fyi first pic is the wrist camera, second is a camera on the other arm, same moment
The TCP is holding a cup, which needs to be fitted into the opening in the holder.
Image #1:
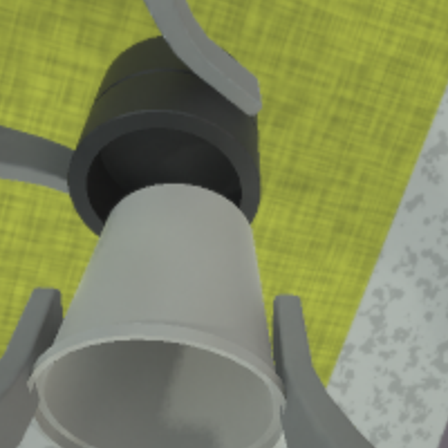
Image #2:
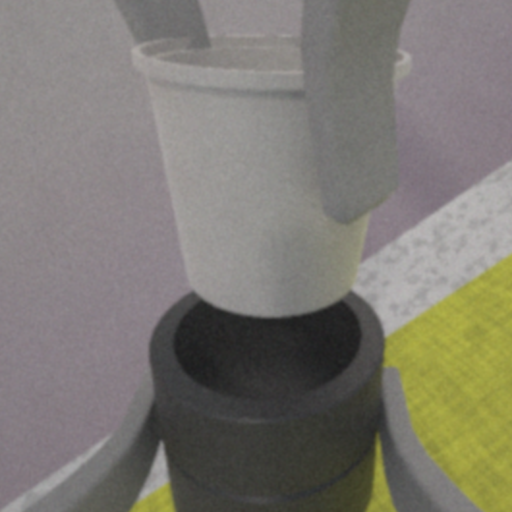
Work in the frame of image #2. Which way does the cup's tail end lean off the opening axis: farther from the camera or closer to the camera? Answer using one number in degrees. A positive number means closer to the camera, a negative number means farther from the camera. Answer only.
-0.6
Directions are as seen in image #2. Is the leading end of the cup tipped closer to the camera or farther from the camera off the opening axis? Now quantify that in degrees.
0.6 deg closer
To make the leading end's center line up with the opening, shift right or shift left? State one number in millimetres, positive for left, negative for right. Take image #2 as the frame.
1.3
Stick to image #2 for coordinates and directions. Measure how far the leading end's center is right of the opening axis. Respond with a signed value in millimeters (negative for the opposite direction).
1.3
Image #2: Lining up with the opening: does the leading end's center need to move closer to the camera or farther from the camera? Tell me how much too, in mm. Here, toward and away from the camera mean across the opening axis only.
6.1 mm closer
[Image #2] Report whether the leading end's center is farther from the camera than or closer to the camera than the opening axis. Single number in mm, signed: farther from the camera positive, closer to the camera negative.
6.1
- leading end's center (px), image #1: [179, 240]
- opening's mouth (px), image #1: [163, 193]
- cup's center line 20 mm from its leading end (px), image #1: [169, 319]
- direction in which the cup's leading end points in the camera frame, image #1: [0.06, -0.58, 0.81]
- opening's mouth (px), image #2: [268, 329]
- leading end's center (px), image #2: [273, 266]
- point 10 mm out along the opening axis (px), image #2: [266, 283]
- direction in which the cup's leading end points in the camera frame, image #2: [-0.03, 0.91, 0.42]
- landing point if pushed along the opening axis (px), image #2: [274, 309]
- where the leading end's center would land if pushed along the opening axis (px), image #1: [182, 210]
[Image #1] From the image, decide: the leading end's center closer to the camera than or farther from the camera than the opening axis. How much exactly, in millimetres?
4.1 mm farther
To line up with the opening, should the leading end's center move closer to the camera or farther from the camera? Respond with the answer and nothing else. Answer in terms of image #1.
closer
